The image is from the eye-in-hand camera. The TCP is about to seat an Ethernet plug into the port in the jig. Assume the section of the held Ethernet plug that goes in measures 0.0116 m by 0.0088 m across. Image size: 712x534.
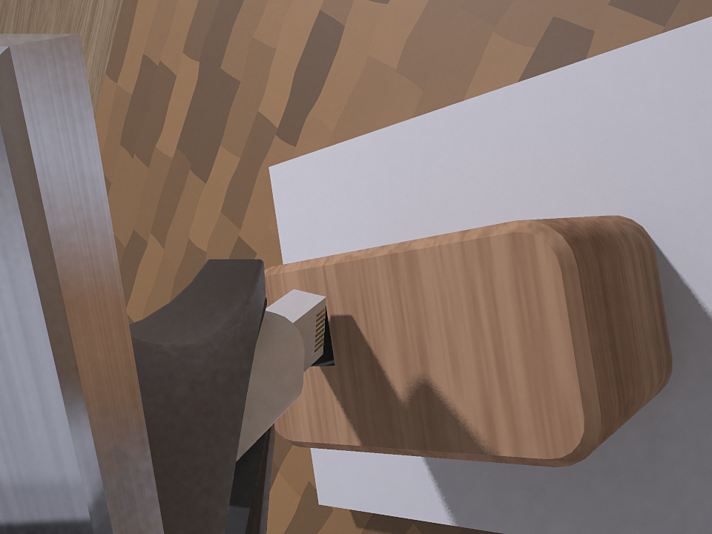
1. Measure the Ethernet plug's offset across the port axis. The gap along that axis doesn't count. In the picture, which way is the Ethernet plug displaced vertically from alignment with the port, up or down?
Up
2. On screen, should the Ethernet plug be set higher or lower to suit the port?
lower
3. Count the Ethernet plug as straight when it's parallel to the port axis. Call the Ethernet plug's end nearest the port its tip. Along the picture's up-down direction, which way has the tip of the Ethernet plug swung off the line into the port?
Upward
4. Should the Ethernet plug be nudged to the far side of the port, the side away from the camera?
Yes
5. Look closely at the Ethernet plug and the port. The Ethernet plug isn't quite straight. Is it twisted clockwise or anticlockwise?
clockwise
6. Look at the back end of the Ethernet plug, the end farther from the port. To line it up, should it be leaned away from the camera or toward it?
Away
